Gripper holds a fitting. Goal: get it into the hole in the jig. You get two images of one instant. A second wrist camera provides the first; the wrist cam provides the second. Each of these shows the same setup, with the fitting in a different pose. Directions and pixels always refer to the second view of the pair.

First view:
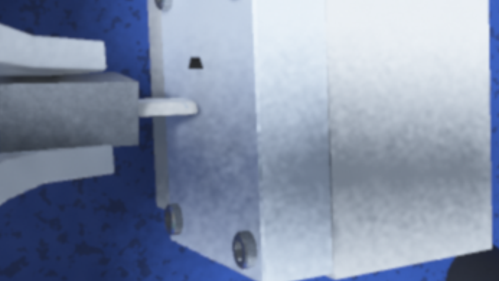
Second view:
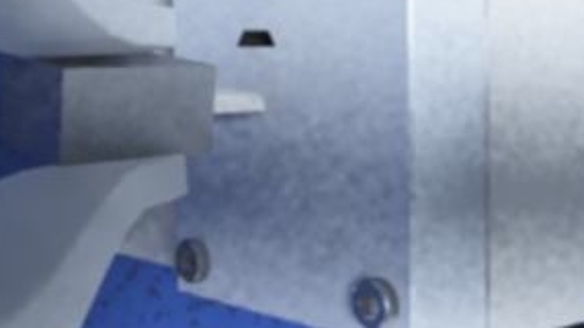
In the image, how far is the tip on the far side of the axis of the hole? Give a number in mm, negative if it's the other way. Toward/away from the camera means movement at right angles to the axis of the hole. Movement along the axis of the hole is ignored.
0.1
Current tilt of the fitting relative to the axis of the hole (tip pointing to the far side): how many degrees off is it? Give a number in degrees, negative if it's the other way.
0
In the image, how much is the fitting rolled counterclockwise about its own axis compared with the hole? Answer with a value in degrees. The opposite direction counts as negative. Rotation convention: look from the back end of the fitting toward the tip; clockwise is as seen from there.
-6
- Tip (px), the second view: (251, 98)
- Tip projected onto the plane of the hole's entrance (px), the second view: (257, 97)
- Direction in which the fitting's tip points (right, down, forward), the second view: [0.79, -0.05, 0.62]

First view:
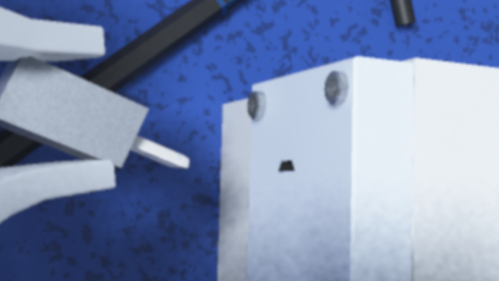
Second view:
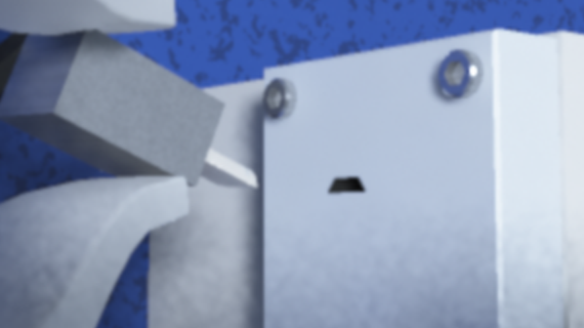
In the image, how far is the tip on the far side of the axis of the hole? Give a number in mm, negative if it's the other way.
-4.4
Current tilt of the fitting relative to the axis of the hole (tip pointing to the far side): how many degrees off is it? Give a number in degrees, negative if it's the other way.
0
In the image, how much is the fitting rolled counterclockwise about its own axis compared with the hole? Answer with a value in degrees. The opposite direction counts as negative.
-3
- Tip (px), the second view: (243, 181)
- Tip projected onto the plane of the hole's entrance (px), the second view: (366, 185)
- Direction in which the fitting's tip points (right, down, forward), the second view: [0.72, 0.42, 0.55]

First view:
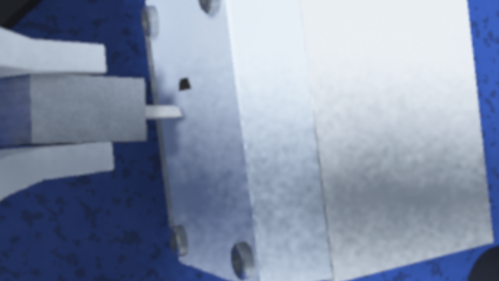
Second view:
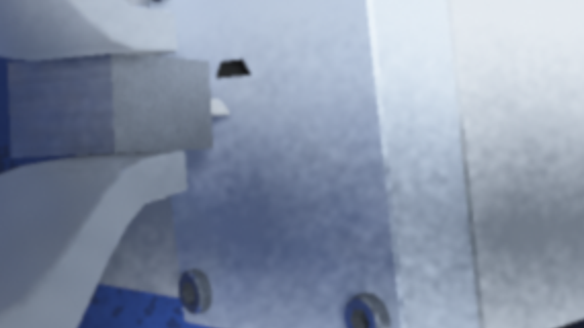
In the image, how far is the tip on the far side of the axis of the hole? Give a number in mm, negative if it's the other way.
3.7
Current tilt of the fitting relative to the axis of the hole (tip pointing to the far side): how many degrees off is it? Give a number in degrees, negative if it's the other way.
25
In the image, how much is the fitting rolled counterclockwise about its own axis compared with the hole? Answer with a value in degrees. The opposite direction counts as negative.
0
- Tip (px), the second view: (208, 108)
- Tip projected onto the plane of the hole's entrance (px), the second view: (221, 106)
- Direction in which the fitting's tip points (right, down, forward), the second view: [0.49, 0.00, 0.87]

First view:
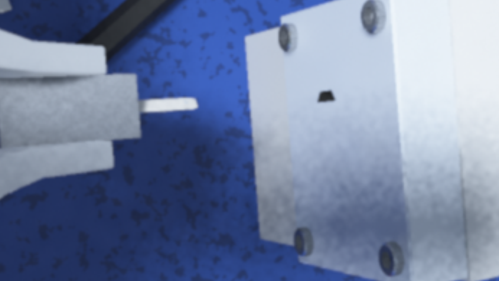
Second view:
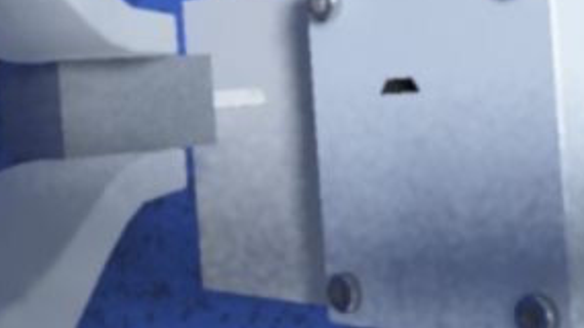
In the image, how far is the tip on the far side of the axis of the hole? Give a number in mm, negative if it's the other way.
0.0
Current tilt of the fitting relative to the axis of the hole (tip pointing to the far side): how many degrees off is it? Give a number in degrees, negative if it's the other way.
0
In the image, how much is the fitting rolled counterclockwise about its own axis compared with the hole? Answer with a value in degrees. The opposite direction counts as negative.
0
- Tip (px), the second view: (251, 96)
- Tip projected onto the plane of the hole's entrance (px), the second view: (399, 85)
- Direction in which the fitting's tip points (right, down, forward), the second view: [0.78, -0.07, 0.62]
